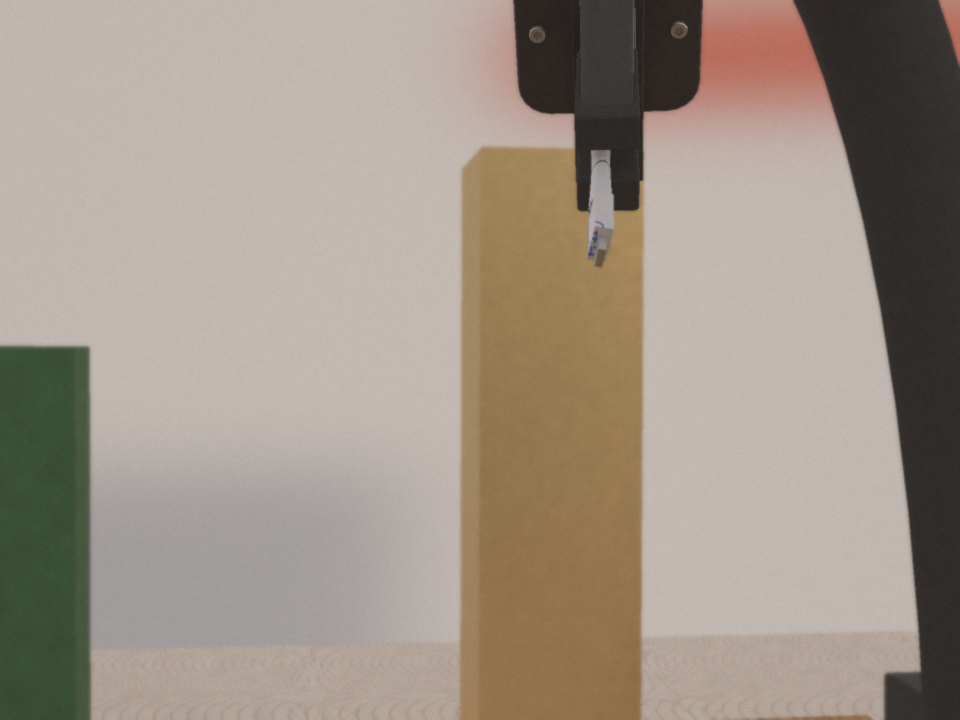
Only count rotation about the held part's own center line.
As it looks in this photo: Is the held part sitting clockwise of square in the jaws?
Yes
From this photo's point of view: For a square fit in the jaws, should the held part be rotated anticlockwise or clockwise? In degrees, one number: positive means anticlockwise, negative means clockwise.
12
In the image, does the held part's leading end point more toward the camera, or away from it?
Toward
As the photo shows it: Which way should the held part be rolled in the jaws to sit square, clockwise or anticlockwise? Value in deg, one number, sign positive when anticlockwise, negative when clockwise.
12
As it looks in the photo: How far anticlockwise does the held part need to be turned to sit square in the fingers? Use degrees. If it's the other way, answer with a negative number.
12
